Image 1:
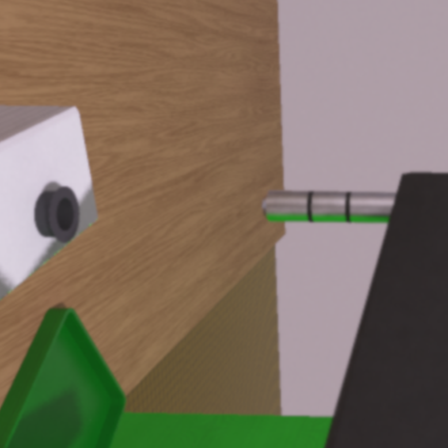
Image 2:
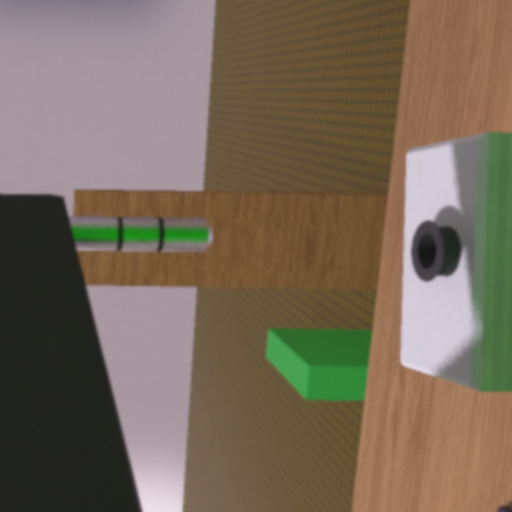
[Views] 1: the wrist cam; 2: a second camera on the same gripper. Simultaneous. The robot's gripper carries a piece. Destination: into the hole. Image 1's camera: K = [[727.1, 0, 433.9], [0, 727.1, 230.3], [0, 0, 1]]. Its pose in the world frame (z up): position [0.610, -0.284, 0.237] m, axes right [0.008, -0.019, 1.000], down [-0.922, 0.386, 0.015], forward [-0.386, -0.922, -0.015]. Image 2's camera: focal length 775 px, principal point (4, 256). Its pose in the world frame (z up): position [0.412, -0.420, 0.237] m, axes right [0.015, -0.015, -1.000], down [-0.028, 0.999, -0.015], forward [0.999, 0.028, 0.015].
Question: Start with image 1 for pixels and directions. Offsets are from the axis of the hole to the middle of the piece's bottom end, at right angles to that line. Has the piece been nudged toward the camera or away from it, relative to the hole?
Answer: Away from it
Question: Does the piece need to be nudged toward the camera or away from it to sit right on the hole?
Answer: Toward it
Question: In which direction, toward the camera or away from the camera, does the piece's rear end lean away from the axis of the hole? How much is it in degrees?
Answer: 0°
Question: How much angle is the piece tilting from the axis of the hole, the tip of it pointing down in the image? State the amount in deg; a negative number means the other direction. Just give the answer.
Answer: 0
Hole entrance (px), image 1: (65, 214)
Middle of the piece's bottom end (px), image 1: (265, 205)
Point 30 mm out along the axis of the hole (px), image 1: (214, 216)
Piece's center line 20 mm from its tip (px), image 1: (364, 207)
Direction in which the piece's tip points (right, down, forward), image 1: [-1.00, -0.02, 0.01]
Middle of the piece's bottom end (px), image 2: (209, 235)
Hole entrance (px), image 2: (427, 251)
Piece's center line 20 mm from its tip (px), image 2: (102, 233)
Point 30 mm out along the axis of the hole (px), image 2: (263, 248)
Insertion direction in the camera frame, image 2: [1.00, 0.02, -0.01]
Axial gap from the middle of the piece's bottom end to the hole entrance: 39.6 mm
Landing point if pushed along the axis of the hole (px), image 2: (422, 238)
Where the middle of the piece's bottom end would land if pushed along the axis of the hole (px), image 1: (69, 202)
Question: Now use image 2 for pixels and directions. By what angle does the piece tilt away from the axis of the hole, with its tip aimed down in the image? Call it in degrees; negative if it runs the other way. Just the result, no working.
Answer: 0
